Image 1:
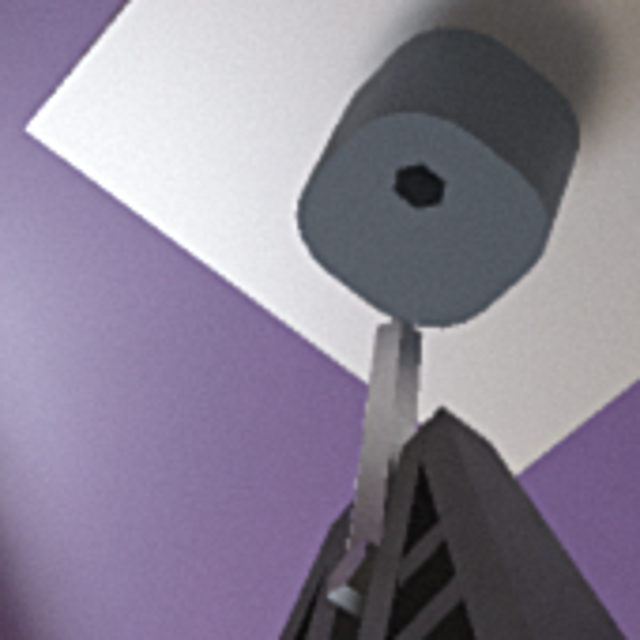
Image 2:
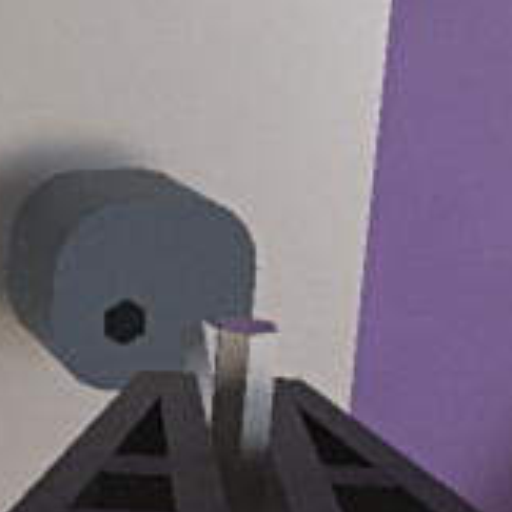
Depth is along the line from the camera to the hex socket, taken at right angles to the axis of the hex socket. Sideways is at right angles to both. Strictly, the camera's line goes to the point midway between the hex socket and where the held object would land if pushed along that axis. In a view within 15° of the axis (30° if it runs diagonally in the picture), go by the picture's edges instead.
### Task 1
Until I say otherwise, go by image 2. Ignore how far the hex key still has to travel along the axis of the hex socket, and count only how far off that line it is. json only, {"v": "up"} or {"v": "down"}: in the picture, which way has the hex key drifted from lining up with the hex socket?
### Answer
{"v": "up"}
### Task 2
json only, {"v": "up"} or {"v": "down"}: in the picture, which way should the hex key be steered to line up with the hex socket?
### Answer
{"v": "down"}
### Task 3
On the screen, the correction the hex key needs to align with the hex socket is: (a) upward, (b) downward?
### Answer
(b) downward
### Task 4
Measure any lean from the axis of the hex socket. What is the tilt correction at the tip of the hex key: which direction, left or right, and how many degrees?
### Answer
Left, 20°
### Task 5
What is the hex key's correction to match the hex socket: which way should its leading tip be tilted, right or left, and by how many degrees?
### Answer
Left, 20 degrees
